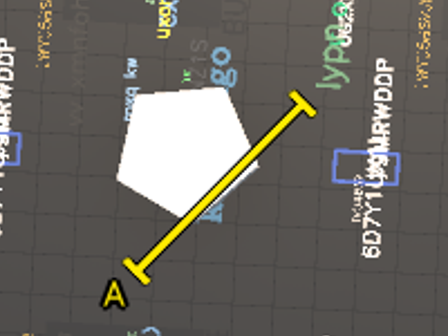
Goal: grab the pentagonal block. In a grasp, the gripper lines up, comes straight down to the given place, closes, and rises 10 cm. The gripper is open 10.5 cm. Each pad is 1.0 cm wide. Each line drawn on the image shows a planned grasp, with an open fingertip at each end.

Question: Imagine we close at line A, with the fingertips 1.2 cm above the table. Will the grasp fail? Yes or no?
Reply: No
